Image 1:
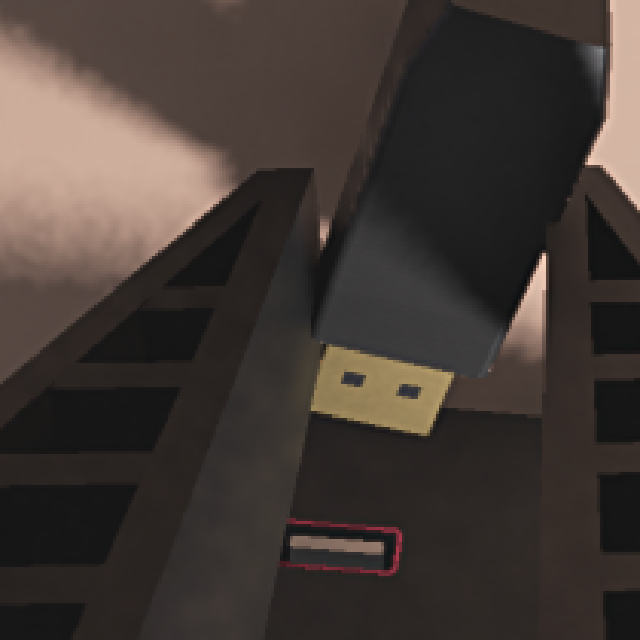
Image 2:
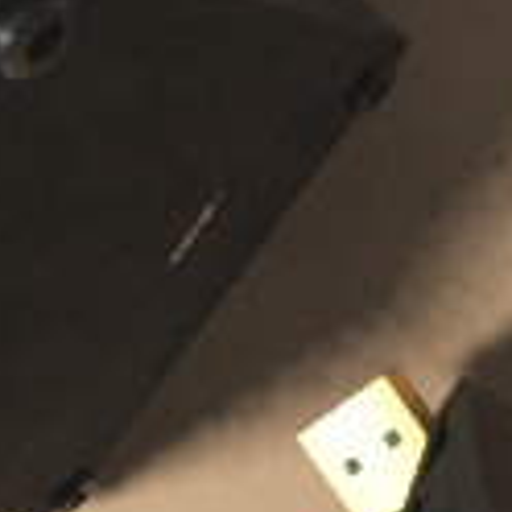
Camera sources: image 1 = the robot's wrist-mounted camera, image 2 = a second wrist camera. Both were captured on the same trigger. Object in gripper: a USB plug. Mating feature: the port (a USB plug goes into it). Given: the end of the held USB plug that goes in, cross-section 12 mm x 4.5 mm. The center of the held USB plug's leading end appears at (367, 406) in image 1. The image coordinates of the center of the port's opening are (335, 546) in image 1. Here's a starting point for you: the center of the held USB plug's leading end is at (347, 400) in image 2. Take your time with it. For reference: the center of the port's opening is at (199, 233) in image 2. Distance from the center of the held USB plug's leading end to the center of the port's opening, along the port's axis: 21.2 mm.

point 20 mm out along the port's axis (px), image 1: (330, 419)
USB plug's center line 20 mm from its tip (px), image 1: (425, 261)
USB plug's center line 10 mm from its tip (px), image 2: (405, 482)
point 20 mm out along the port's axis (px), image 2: (354, 368)
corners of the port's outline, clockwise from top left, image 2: (224, 183), (245, 183), (175, 280), (152, 284)
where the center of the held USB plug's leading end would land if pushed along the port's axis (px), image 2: (184, 259)
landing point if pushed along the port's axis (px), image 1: (369, 541)
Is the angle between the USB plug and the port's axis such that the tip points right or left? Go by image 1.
left
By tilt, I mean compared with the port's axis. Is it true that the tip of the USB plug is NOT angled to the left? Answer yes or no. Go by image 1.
no
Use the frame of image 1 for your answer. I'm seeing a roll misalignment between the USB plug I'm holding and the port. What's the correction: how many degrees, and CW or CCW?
4° CW
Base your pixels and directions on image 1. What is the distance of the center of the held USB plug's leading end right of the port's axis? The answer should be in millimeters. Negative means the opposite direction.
3.5
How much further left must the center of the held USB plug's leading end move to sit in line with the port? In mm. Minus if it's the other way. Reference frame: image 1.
3.5
